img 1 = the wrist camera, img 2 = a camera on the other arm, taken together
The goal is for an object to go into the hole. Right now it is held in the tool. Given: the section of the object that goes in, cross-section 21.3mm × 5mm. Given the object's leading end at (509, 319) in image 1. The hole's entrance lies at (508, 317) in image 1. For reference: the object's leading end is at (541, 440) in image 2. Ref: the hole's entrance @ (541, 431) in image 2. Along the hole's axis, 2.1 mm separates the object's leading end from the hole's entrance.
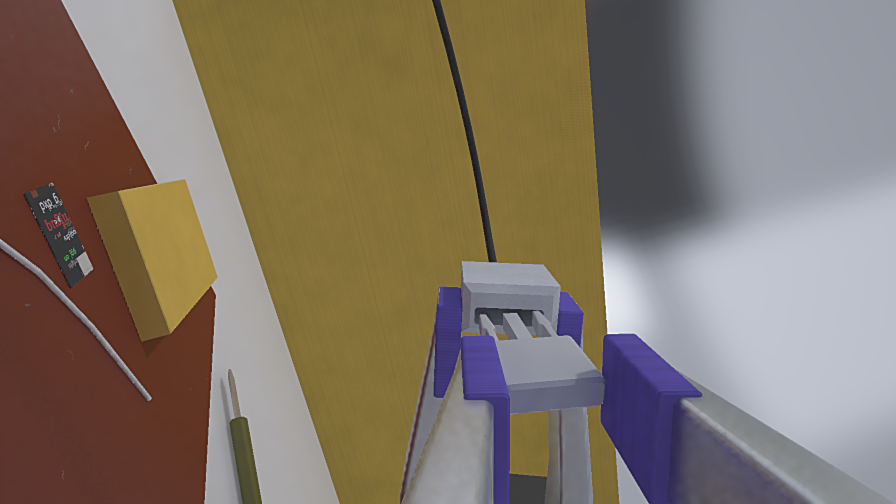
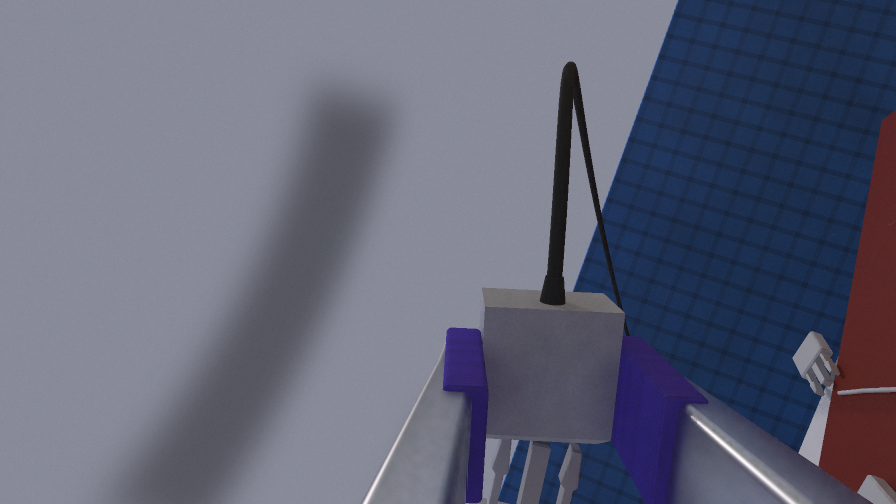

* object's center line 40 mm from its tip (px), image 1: (552, 391)
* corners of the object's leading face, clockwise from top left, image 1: (479, 314), (539, 310), (538, 325), (479, 329)
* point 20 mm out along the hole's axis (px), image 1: (516, 340)
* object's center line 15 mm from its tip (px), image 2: (528, 497)
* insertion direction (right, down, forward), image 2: [0.04, -0.98, -0.18]
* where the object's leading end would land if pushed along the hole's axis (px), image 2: (542, 432)
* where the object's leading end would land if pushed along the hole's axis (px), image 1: (508, 317)

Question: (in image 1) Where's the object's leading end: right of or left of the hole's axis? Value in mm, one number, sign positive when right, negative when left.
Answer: -0.2

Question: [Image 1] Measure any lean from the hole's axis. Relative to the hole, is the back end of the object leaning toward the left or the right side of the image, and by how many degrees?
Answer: Toward the right side, 6 degrees

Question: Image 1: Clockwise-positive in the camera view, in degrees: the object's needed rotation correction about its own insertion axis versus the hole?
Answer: 3°

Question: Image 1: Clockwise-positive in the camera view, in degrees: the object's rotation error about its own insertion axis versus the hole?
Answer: -3°

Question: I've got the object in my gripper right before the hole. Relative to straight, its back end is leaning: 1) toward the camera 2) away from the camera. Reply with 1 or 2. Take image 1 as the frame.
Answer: 2

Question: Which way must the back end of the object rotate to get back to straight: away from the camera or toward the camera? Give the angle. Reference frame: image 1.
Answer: Toward the camera, 8°

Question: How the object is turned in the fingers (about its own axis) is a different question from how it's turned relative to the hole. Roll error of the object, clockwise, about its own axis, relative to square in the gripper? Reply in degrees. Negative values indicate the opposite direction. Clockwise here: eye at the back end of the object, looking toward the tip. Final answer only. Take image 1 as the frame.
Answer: 0
